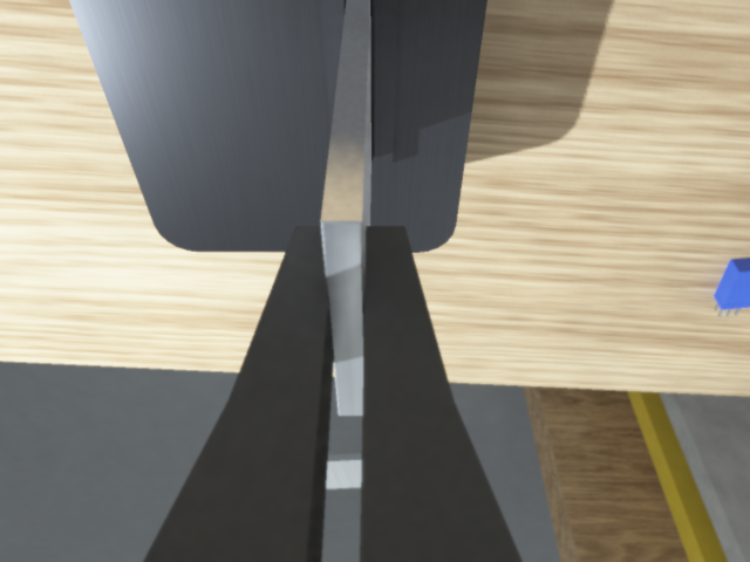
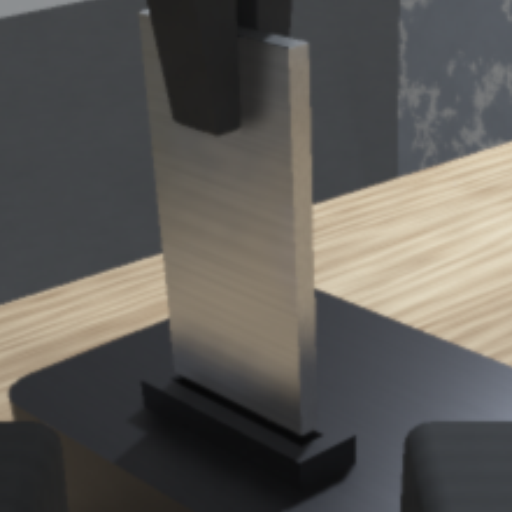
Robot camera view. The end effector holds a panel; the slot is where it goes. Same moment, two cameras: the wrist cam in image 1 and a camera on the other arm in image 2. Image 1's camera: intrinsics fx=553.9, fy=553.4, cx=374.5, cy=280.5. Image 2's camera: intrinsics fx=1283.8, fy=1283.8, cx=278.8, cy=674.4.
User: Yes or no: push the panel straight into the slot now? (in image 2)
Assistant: Yes. It's lined up and straight, so slide it straight in.
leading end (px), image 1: (361, 86)
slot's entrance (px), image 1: (361, 83)
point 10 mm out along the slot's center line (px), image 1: (360, 105)
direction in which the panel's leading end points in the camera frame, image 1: [0.01, -0.72, 0.69]
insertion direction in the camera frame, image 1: [0.00, -0.72, 0.69]
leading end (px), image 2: (243, 399)
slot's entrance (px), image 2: (243, 405)
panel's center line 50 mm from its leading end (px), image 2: (227, 152)
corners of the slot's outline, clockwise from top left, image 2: (172, 379), (191, 370), (321, 435), (301, 444)
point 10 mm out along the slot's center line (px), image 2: (240, 361)
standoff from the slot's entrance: 2 mm
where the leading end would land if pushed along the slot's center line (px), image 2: (243, 406)
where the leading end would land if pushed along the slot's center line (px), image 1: (361, 82)
